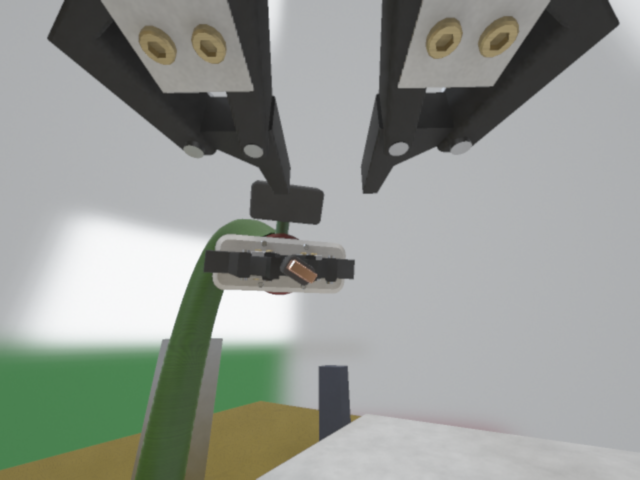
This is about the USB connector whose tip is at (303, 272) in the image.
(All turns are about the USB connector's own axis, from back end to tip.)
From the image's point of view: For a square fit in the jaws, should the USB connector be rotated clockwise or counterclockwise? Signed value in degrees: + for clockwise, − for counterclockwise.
-29
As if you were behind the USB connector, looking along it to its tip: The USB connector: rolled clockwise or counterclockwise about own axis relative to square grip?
counterclockwise
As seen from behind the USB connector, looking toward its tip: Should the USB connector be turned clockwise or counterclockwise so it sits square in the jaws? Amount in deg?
clockwise, 29°
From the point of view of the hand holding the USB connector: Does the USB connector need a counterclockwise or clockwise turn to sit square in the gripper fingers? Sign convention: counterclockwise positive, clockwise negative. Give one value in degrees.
-29
